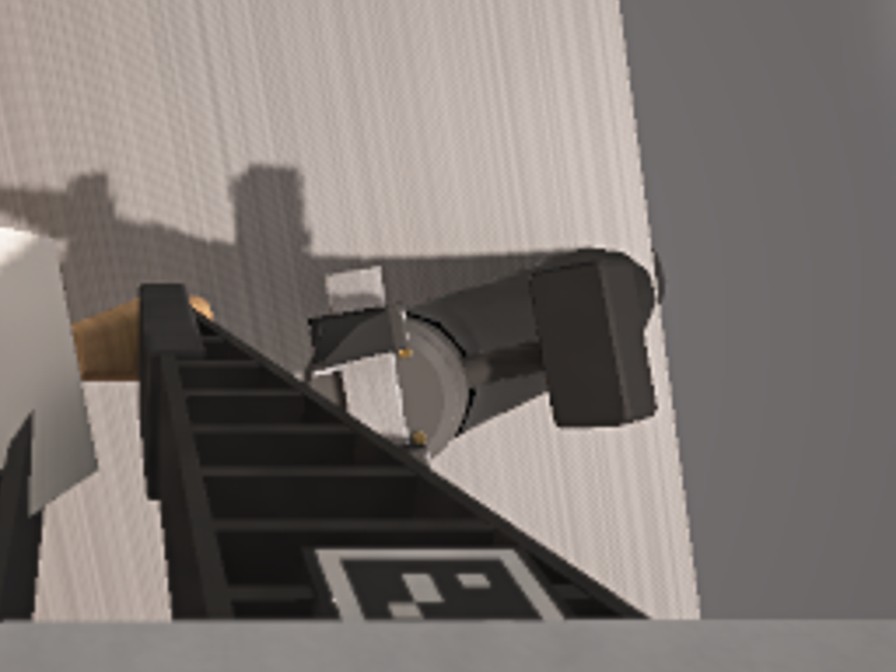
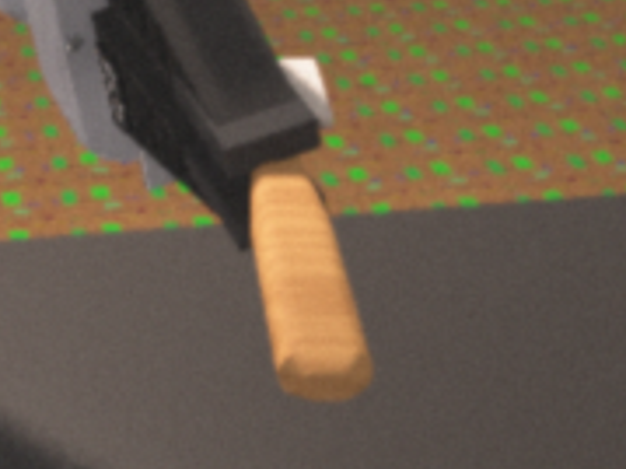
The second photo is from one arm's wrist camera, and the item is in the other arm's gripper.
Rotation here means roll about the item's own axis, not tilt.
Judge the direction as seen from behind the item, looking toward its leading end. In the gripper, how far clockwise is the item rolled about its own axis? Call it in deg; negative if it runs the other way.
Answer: -11

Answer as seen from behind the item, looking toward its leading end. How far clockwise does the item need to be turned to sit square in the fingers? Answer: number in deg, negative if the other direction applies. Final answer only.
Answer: 11

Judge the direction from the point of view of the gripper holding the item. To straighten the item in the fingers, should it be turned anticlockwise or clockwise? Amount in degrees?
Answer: clockwise, 11°
